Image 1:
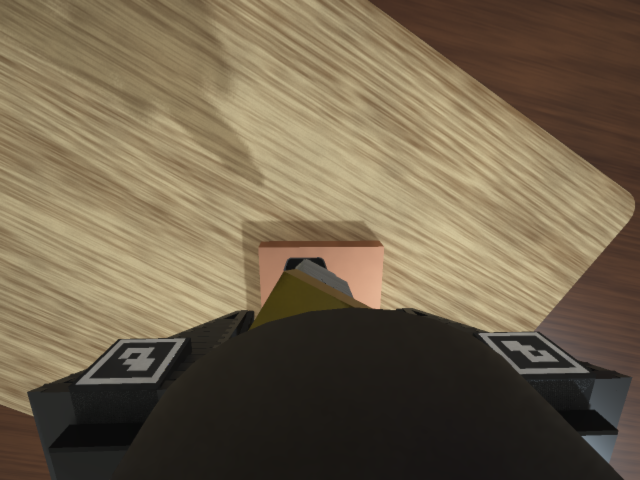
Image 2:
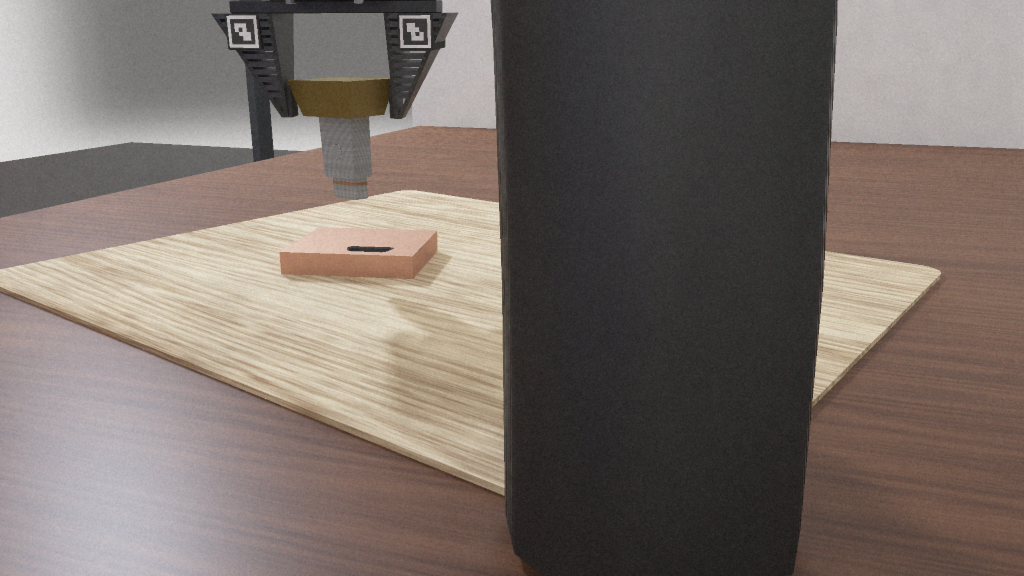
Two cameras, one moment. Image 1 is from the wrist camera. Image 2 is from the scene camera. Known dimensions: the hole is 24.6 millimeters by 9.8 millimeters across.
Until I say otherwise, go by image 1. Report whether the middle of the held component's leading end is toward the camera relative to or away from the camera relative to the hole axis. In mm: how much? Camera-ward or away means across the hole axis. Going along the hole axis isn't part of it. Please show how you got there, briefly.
Image 1: tip at (317, 272), hole at (305, 266)
Image 2: tip at (350, 197), hole at (369, 249)
Let g be the gap along the axis, d the offset away from image 1's camera, and s the offset to the right in image 1
s ≈ 6.5 mm
In image 1 it looks 2.6 mm out along the axis: 0.36 g + 0.93 d - 0.04 s = 2.6
In image 2 it looks 27.7 mm out along the axis: 0.97 g + 0.23 d + 0.06 s = 27.7
Solving: g = 30.2 mm, d = -8.6 mm
Answer: 8.6 mm toward
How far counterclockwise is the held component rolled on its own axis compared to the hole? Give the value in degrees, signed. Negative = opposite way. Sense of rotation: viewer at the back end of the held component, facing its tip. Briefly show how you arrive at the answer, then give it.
Across its tip, its midline runs from (299, 262) to (335, 281)
Matched to the hole, that would run from (297, 272) to (338, 271)
So it's rolled about 30° clockwise
Answer: -30
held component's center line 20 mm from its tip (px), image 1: (320, 289)
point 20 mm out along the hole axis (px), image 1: (305, 280)
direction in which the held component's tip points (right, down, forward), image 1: [-0.06, -0.28, 0.96]
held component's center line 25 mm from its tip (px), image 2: (346, 150)
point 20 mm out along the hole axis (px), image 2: (367, 213)
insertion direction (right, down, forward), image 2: [0.00, 0.96, 0.29]
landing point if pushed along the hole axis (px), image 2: (353, 252)
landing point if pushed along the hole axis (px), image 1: (315, 252)
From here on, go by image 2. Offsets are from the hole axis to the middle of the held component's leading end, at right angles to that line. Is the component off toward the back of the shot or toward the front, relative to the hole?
Toward the front
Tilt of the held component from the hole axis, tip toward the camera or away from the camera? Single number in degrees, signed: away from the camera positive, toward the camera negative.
0
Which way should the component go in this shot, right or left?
It should go right.
